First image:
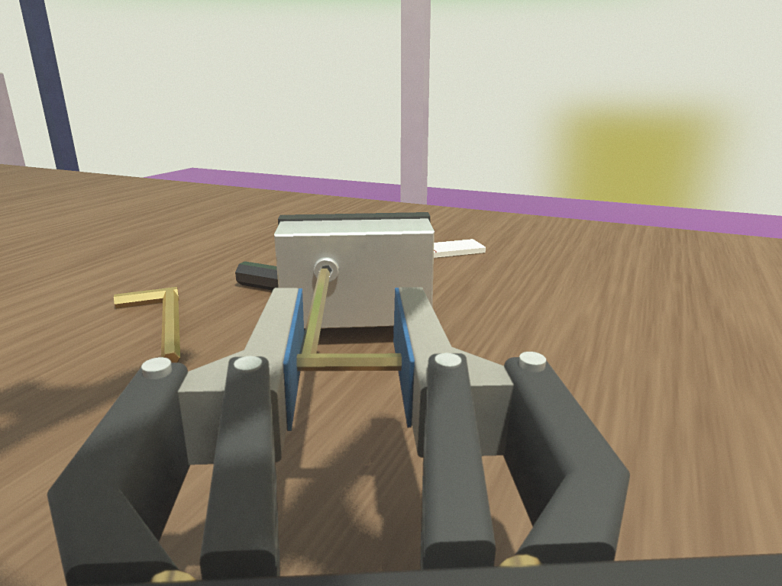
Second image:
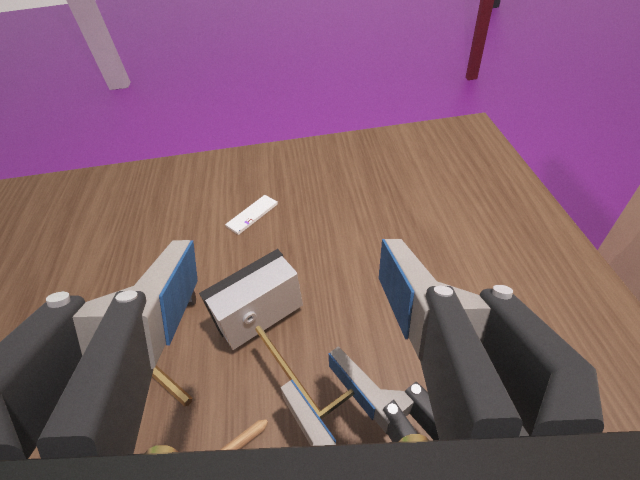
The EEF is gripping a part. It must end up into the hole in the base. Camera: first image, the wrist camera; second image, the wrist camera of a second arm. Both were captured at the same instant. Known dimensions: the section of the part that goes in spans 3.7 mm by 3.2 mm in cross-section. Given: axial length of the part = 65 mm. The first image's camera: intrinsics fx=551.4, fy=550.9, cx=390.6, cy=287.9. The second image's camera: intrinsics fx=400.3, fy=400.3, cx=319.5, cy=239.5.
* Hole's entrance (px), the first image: (326, 270)
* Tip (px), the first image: (324, 273)
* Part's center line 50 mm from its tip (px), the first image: (311, 337)
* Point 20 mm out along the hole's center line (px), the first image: (323, 292)
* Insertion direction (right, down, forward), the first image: [-0.06, -0.36, 0.93]
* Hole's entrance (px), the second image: (250, 318)
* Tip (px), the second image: (257, 327)
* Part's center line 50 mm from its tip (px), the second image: (304, 395)
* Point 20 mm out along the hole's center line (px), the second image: (267, 342)
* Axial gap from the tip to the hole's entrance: 10 mm
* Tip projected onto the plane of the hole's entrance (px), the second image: (249, 316)
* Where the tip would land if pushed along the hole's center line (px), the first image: (325, 263)

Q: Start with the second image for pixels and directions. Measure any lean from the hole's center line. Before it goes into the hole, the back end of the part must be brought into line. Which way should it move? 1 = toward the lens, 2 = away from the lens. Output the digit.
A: 2

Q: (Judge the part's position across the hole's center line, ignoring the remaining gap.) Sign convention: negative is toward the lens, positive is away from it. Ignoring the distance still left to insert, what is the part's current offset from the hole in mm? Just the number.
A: -3

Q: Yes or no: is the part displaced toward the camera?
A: Yes
